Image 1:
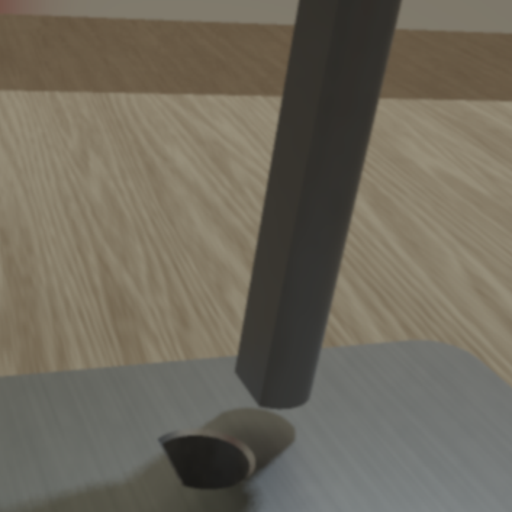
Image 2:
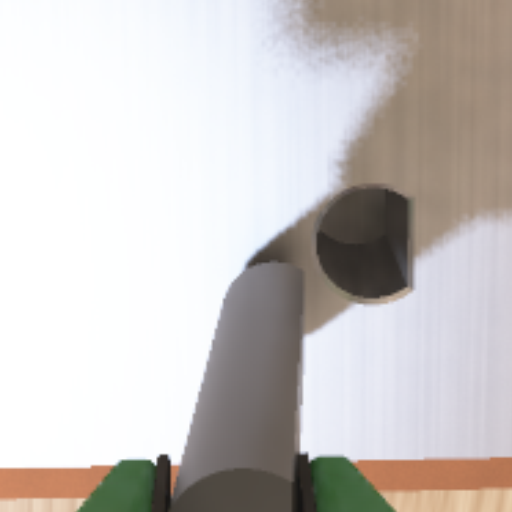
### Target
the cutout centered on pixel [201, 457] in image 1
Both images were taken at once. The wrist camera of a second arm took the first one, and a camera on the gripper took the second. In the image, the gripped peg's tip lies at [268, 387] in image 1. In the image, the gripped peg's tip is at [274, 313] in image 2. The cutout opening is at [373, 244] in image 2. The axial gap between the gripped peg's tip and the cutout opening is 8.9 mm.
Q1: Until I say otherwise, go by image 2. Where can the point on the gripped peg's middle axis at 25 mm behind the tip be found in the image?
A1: [268, 354]

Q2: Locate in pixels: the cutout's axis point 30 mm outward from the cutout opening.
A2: [388, 284]

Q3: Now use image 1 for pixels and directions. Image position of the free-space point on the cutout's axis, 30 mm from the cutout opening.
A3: [216, 322]

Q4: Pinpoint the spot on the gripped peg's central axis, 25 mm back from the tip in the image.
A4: [291, 275]

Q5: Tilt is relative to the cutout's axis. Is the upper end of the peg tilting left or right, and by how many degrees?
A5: Right, 2 degrees

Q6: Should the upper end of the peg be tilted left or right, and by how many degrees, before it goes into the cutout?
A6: Left, 2 degrees

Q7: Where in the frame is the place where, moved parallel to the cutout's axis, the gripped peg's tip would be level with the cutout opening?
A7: [263, 423]

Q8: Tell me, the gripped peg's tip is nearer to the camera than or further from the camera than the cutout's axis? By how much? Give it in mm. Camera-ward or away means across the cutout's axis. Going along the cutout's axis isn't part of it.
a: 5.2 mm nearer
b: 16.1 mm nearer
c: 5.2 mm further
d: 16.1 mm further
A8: d

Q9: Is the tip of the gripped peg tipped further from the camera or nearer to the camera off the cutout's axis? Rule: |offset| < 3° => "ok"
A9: ok

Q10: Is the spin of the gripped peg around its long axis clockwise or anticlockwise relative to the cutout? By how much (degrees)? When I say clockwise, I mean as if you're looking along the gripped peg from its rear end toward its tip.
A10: 1° clockwise

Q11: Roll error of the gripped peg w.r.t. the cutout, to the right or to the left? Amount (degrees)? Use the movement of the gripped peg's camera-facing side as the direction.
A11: 1° left

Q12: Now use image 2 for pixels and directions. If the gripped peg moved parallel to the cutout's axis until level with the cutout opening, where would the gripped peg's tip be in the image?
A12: [273, 300]

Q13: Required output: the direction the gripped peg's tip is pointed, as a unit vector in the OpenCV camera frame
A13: [0.00, -0.35, 0.94]

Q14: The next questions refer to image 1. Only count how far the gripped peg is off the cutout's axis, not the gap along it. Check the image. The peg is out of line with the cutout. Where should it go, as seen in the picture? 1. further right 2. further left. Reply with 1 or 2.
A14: 2

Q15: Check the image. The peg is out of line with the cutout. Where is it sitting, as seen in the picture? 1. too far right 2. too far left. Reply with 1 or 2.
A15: 1

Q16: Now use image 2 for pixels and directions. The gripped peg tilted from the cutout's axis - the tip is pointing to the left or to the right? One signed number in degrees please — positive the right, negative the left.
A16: +3
